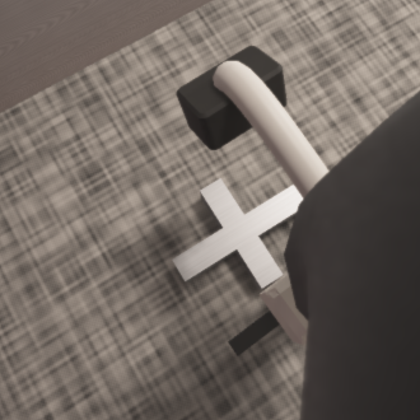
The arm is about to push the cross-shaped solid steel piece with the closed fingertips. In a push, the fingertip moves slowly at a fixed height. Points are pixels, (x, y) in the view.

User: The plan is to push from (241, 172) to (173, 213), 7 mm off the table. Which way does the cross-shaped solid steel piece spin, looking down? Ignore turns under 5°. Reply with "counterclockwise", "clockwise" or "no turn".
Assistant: counterclockwise
